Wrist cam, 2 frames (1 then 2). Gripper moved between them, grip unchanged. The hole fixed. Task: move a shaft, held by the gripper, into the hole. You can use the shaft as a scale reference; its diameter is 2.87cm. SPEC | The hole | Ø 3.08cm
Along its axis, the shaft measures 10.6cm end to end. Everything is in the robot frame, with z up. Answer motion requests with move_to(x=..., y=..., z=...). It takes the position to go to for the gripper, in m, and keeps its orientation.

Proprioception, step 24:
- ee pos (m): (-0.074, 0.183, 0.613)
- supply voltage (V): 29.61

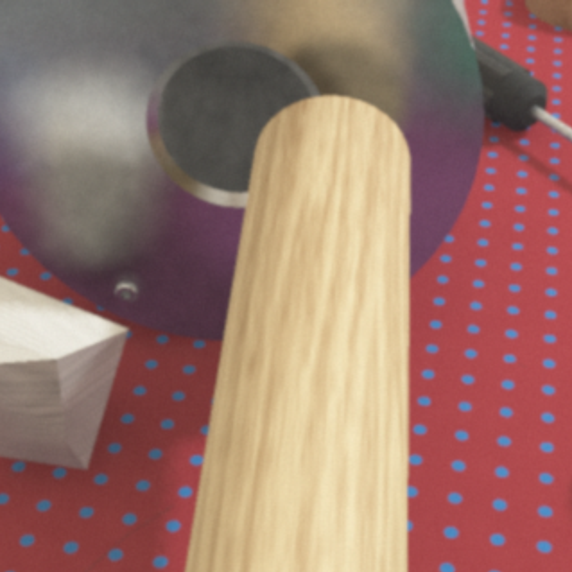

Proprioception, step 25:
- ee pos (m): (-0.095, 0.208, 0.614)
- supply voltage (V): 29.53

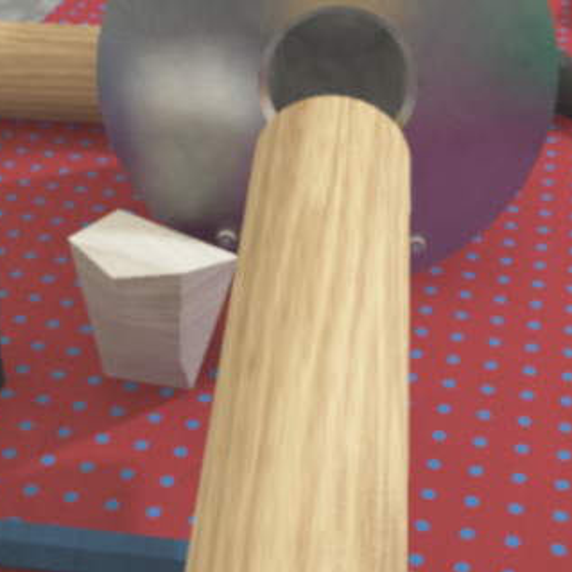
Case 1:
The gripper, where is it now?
(-0.095, 0.208, 0.614)

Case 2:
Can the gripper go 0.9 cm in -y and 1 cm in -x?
move_to(x=-0.105, y=0.199, z=0.614)
